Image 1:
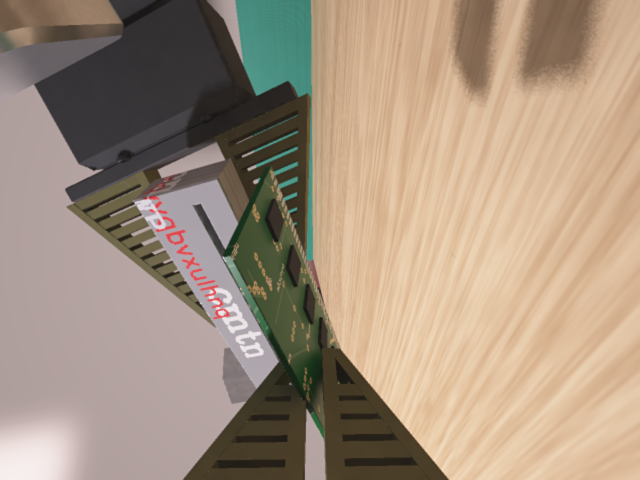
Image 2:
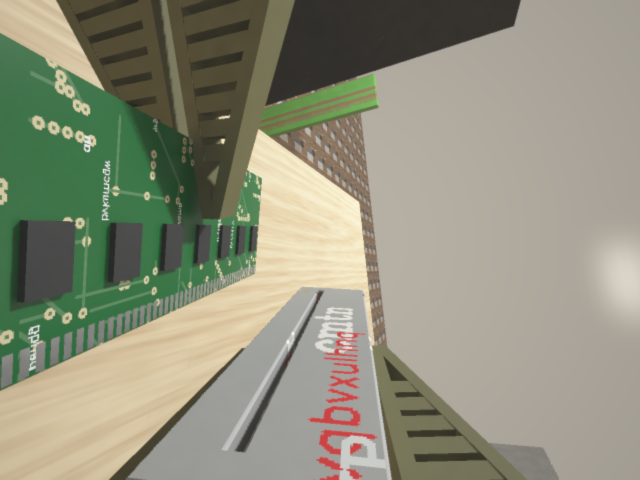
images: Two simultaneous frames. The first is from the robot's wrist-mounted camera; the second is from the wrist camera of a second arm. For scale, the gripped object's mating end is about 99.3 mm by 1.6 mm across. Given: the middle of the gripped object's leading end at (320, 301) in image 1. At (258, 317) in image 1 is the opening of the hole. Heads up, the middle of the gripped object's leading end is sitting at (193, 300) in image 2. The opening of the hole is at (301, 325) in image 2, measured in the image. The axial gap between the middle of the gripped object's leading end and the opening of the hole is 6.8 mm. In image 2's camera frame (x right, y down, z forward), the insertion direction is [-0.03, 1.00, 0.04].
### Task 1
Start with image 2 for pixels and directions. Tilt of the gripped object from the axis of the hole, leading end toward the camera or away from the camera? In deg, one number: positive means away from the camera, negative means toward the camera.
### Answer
1
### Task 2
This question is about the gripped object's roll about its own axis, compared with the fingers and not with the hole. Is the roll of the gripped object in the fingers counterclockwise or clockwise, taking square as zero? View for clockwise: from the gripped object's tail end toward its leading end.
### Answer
counterclockwise
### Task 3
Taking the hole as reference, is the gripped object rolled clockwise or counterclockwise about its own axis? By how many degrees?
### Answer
0°
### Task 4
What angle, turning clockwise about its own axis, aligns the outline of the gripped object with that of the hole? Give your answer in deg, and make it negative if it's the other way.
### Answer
0
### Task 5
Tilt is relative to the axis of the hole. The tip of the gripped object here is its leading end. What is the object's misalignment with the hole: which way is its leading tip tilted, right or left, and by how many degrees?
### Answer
Left, 3 degrees
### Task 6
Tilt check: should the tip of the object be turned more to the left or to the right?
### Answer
right
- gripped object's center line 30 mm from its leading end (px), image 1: (315, 382)
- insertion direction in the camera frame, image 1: [0.00, -0.55, 0.84]
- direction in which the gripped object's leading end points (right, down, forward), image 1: [0.04, -0.56, 0.83]
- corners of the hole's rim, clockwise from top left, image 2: (317, 291), (322, 291), (249, 437), (233, 435)
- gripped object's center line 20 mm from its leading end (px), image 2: (198, 222)
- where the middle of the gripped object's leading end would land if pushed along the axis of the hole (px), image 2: (192, 327)
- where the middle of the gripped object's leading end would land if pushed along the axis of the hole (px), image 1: (320, 287)
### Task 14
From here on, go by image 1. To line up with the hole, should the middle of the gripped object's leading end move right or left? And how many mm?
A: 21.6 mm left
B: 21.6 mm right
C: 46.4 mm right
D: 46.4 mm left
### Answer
A
